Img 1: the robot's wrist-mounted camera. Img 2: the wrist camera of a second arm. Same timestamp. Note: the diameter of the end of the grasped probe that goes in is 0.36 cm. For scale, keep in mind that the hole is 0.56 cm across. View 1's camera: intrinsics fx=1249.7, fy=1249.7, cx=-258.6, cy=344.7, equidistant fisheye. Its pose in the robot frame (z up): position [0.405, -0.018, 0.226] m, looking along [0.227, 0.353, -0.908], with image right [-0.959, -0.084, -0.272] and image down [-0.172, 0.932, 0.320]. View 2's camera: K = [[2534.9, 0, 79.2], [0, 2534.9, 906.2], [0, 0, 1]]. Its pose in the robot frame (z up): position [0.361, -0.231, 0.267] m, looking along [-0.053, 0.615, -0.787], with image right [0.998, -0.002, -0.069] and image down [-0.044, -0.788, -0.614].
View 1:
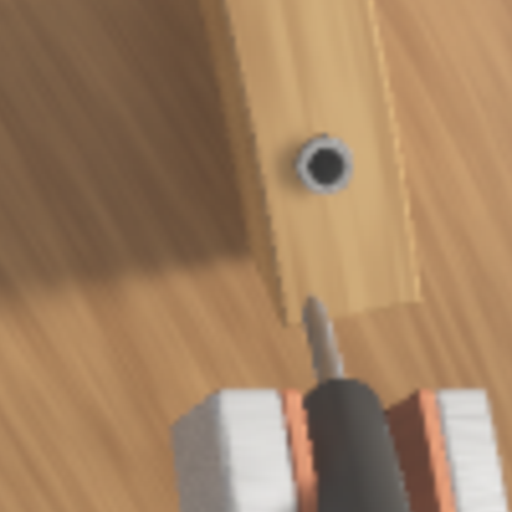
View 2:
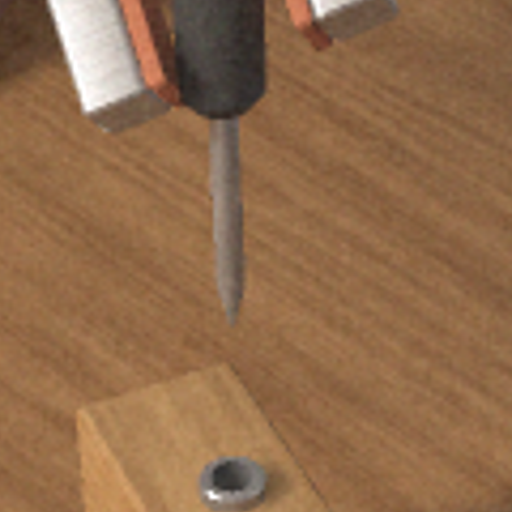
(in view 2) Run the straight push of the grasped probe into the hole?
Not yet. Swing the grasped probe's tail end 11.3° toward the camera, pivoting on its tip. Move the grasped probe 16 mm toward the camera. Then guide it straight in.
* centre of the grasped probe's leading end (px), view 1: (309, 294)
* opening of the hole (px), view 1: (326, 166)
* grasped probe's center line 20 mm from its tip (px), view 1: (328, 369)
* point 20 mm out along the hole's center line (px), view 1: (353, 195)
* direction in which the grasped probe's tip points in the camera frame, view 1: [0.27, -0.50, 0.82]
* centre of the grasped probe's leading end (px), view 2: (232, 325)
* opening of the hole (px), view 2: (232, 476)
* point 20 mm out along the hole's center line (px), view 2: (228, 352)
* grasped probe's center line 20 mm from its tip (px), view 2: (226, 177)
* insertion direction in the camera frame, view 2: [0.07, 0.61, 0.79]
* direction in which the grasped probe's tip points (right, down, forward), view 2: [0.08, 0.76, 0.65]
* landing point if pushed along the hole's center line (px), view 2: (234, 390)
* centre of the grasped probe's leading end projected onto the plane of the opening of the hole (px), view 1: (298, 273)
